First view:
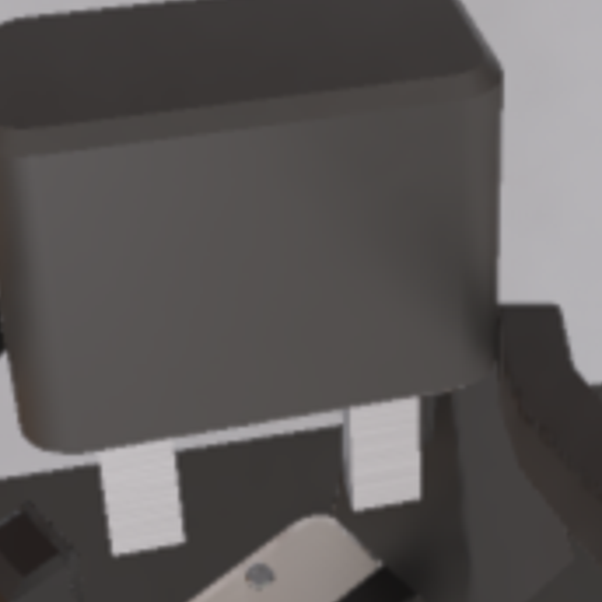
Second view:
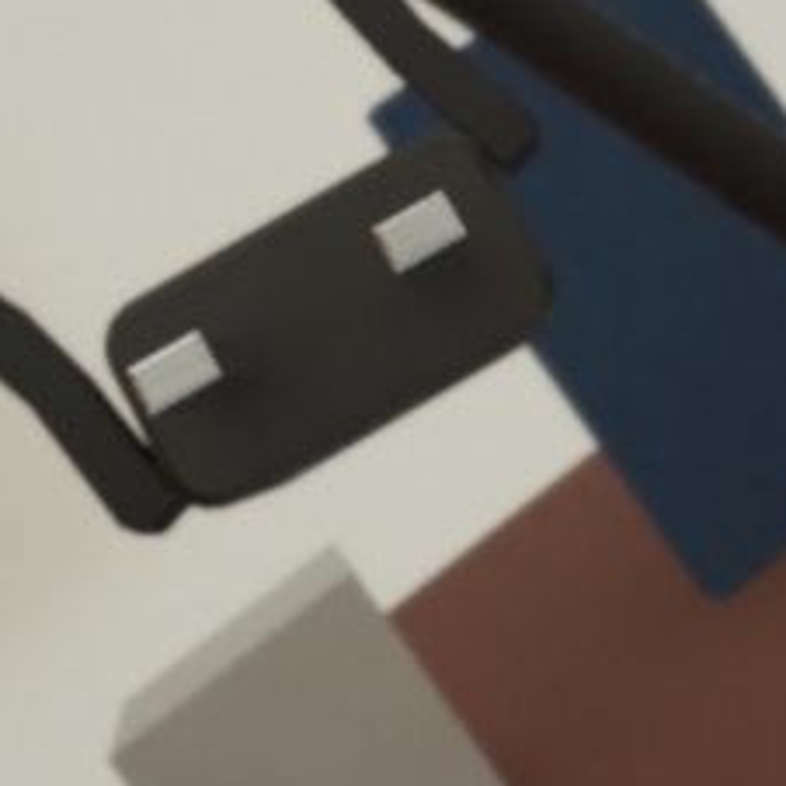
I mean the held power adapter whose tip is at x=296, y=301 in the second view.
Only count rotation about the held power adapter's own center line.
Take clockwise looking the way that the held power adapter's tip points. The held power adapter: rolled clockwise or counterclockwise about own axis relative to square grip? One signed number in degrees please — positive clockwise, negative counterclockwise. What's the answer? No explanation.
-16

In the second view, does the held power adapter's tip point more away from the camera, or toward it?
Toward

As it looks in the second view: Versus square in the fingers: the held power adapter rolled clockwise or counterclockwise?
Clockwise

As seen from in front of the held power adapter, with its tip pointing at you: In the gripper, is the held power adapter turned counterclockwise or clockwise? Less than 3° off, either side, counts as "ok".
Clockwise
